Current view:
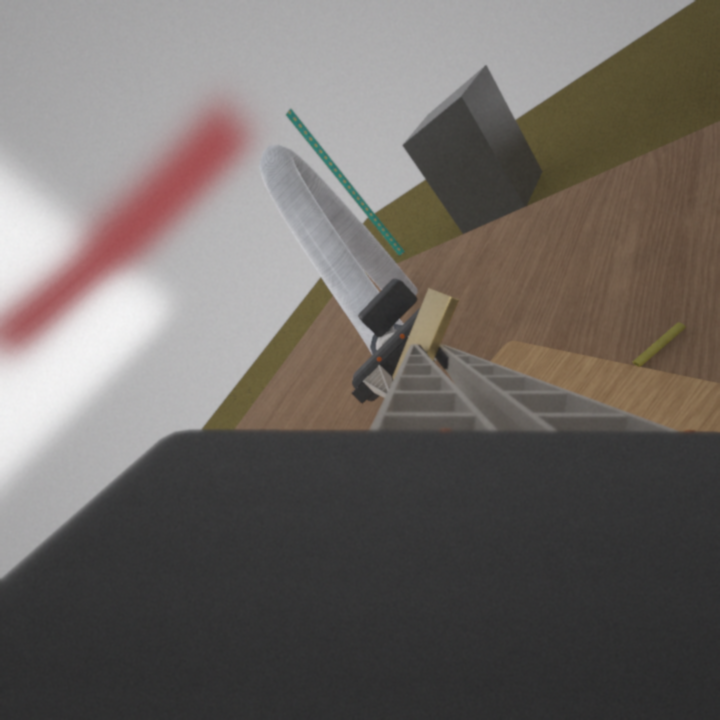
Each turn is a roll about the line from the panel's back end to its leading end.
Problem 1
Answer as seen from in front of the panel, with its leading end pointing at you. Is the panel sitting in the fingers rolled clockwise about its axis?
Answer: No
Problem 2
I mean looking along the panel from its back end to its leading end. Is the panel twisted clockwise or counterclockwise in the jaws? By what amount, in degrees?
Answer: 20.0° clockwise
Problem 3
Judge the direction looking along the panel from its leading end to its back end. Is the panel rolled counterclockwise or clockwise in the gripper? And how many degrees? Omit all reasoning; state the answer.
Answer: 20.0° counterclockwise
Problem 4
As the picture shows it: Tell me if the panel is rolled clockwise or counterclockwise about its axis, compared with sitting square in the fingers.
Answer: Clockwise
